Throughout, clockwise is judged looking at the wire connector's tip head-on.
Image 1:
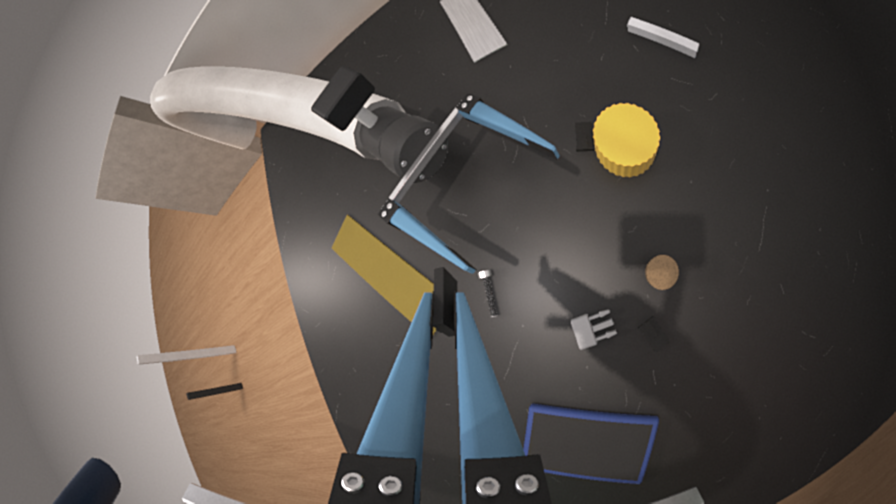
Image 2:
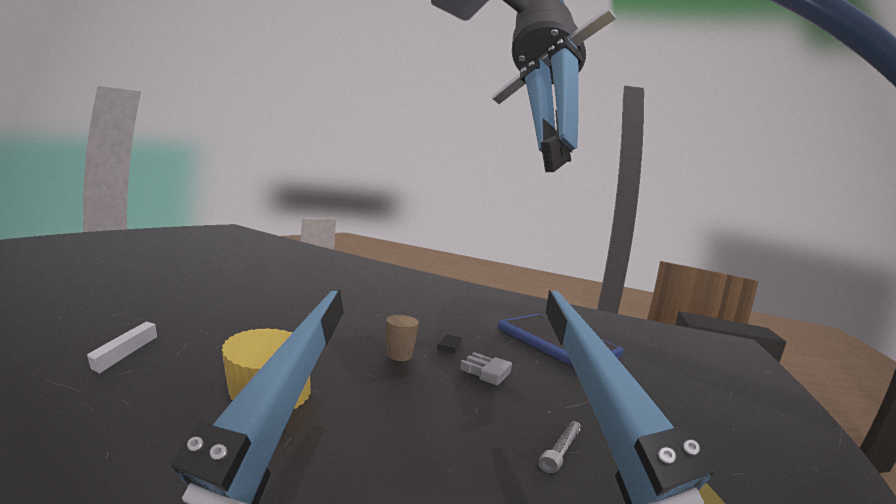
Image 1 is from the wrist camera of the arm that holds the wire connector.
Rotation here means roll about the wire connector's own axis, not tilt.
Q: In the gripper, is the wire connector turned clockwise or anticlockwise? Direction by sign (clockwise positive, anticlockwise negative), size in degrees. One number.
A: 25
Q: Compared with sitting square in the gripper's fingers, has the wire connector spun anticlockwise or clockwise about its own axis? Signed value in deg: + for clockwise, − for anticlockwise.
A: 25
